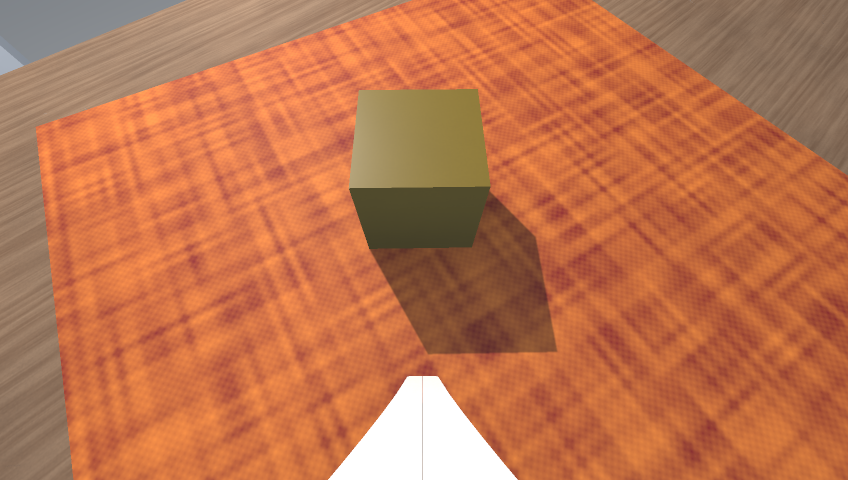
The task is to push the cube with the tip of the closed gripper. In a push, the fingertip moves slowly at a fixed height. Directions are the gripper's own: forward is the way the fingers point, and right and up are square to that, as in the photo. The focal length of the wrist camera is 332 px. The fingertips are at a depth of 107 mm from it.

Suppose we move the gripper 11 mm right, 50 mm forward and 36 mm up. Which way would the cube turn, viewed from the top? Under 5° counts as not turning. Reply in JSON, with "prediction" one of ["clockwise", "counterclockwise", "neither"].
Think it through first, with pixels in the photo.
The push goes from (422, 379) to (449, 216).
In the photo, it goes mostly up.
The center of mass is at (419, 174). Projected to the push's height, it's at (419, 195).
The push's line passes right of the center of mass.
Pushing up, right of the center of mass, turns it counterclockwise.
Answer: {"prediction": "counterclockwise"}
